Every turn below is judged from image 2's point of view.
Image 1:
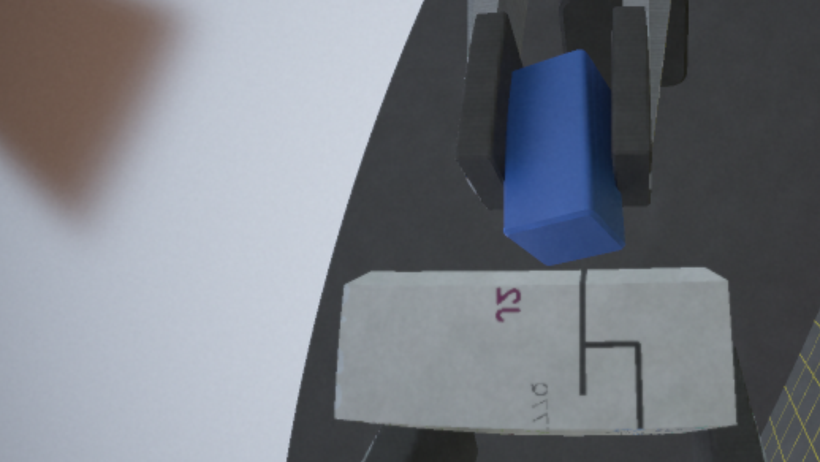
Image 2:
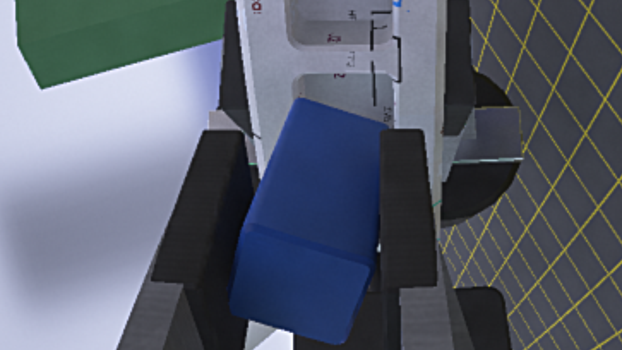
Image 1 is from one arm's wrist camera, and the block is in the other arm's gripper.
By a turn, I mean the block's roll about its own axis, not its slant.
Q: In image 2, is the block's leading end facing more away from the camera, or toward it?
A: Away
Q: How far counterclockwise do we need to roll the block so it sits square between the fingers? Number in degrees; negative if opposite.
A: 19
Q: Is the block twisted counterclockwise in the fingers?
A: No
